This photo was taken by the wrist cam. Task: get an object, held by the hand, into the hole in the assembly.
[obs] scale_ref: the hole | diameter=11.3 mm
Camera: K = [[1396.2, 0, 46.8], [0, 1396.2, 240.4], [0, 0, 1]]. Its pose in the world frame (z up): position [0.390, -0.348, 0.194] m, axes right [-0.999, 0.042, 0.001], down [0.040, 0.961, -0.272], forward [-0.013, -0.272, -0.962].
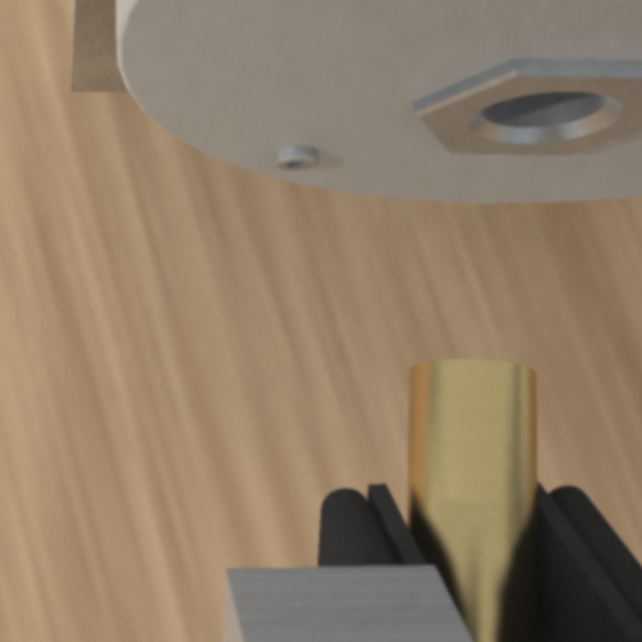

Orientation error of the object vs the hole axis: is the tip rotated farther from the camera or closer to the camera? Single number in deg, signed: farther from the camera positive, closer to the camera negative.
1
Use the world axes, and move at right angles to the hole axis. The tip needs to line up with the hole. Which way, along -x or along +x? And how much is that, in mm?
11 mm -x
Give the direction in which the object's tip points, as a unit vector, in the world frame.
[-0.13, -0.99, 0.00]
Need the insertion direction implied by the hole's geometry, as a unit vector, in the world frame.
[-0.06, -1.00, 0.00]
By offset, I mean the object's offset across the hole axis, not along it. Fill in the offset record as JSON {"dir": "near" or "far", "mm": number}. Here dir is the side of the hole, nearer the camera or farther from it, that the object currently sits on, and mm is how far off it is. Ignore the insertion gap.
{"dir": "near", "mm": 10}
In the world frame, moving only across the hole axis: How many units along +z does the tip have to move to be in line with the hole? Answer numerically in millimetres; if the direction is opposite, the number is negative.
-7
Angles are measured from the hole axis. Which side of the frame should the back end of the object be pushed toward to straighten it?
Right
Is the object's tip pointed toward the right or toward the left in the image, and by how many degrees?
Toward the right, 4°
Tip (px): [472, 372]
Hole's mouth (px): [544, 118]
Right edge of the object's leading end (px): [536, 373]
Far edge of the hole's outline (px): [544, 138]
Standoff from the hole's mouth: 26 mm
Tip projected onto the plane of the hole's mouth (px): [453, 87]
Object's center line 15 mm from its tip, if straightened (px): [484, 554]
